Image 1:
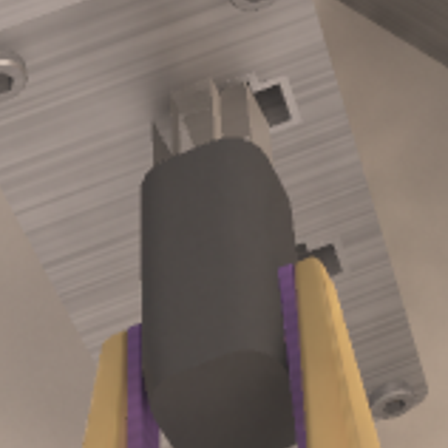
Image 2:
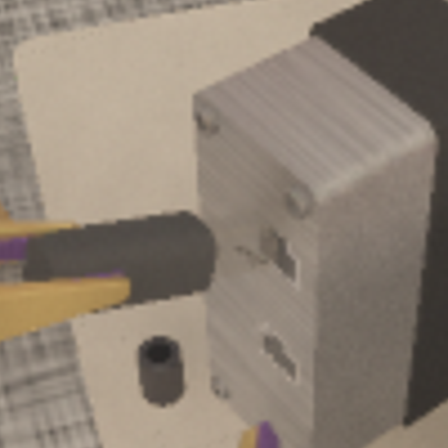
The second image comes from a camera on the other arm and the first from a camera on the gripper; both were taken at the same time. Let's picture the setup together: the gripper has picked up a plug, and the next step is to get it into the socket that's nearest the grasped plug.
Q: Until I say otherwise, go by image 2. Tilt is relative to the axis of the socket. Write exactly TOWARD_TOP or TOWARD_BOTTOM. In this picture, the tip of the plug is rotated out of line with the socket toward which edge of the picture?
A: TOWARD_BOTTOM
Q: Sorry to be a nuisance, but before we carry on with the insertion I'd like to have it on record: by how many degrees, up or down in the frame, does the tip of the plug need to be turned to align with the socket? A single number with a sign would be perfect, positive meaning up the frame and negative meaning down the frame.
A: +16°
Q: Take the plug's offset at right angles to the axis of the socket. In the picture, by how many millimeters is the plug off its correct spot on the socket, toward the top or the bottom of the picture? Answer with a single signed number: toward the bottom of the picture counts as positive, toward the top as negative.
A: -4 mm
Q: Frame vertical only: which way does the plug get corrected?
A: Toward the bottom
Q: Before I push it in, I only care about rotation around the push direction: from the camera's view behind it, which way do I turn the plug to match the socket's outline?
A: Clockwise
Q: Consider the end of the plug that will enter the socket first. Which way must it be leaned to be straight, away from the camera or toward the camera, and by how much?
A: Toward the camera, 10°
